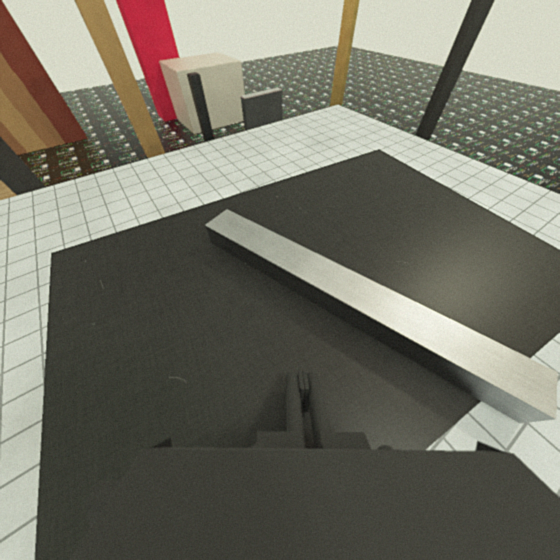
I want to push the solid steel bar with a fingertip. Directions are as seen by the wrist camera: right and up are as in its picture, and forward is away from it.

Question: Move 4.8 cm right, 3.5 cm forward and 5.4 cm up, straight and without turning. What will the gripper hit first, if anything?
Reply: The solid steel bar

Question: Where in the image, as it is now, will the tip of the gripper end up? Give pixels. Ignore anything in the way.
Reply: (366, 282)

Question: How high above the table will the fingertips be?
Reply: 1.1 cm

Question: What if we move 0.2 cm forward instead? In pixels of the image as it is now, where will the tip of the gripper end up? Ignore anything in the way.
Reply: (301, 379)
